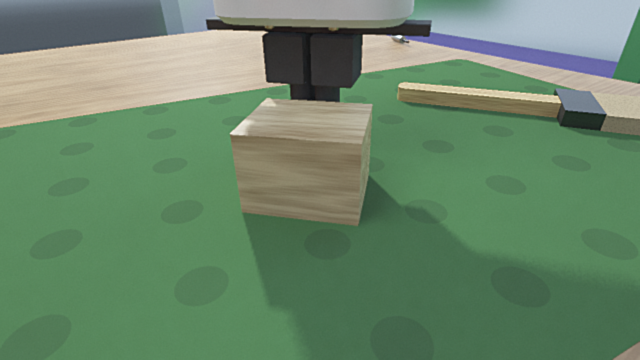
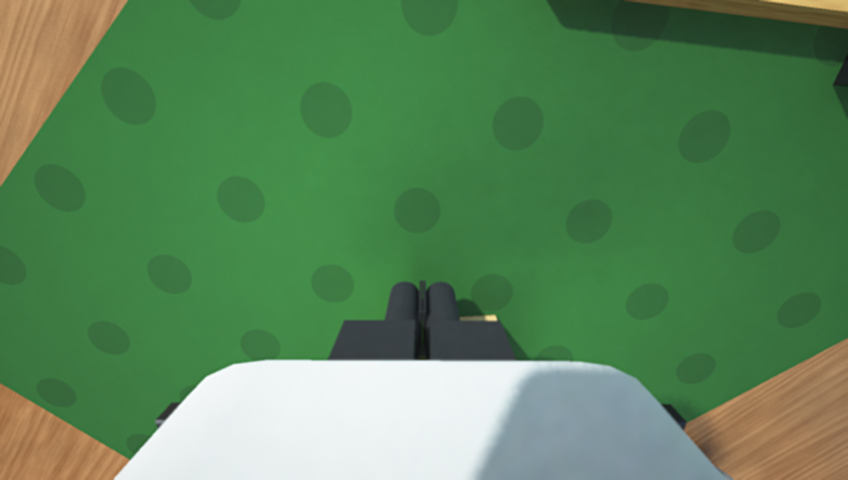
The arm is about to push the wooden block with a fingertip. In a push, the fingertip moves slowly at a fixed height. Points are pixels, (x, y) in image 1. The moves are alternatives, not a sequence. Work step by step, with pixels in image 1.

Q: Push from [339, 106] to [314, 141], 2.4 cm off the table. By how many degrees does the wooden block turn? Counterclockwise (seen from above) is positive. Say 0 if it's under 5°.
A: Center of mass: [308, 157]
Looking along the push, its line passes 0.2 cm right of the center of mass.
That leaves almost no lever to turn it.
Answer: 0

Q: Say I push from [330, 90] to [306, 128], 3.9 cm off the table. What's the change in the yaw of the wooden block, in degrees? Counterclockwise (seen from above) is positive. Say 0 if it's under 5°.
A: Center of mass: [308, 157]
The line of the push goes through the center of mass.
That leaves almost no lever to turn it.
Answer: 0

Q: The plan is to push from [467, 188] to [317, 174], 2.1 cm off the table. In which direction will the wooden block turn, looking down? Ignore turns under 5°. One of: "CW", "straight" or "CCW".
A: Center of mass: [308, 157]
Looking along the push, its line passes 1.5 cm left of the center of mass.
Pushing on the left turns it clockwise.
Answer: CW
